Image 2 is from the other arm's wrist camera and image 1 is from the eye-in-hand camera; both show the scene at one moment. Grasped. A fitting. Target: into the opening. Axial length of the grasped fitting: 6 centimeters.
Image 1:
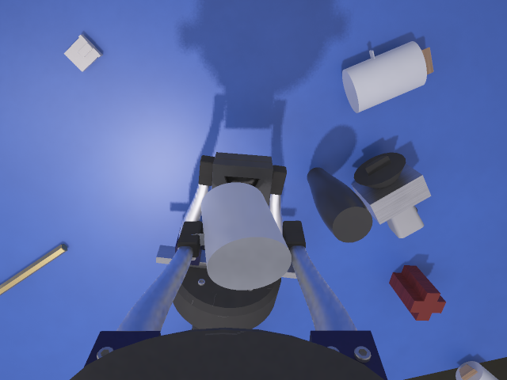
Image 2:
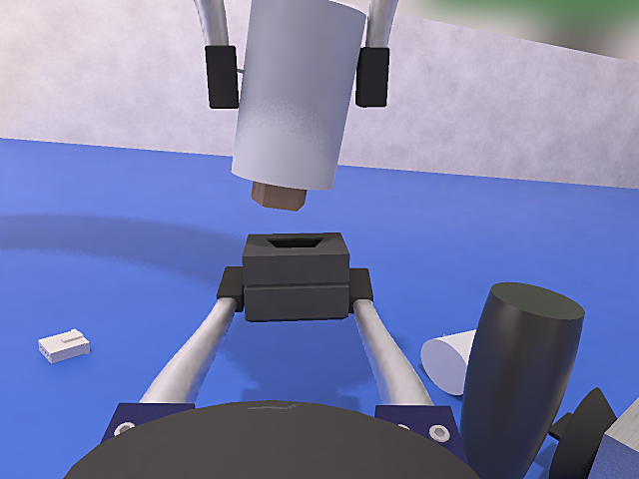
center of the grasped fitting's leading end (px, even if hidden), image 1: [231, 196]
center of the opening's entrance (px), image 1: [241, 186]
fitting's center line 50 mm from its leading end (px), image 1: [245, 249]
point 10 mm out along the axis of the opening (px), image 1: [241, 193]
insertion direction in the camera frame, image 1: [0.00, -0.40, 0.92]
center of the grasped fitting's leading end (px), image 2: [278, 205]
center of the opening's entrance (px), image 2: [295, 242]
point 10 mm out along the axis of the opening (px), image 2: [295, 213]
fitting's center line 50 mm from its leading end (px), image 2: [304, 42]
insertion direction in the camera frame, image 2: [0.00, 0.96, 0.29]
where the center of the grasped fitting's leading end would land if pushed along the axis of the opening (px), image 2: [279, 243]
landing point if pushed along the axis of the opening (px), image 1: [232, 187]
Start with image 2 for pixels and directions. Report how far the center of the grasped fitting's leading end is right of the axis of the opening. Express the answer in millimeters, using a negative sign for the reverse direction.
-5
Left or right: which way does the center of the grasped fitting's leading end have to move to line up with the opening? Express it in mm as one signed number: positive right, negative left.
5
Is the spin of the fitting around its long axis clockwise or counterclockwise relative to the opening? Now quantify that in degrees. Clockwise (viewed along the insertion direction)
counterclockwise, 5.3°
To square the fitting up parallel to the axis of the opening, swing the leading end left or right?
right
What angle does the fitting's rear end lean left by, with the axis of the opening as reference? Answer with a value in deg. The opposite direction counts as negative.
-10.2
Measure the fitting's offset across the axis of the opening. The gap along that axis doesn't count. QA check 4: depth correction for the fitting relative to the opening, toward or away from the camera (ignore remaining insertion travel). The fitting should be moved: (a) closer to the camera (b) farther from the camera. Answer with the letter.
b
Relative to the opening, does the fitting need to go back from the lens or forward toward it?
Back from the lens, 1 mm.
